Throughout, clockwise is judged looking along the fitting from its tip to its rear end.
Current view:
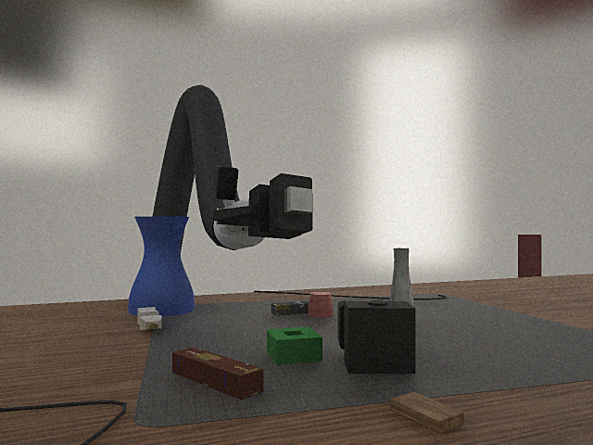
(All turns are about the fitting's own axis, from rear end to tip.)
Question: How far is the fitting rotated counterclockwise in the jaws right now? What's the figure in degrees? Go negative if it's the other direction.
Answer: 0.0
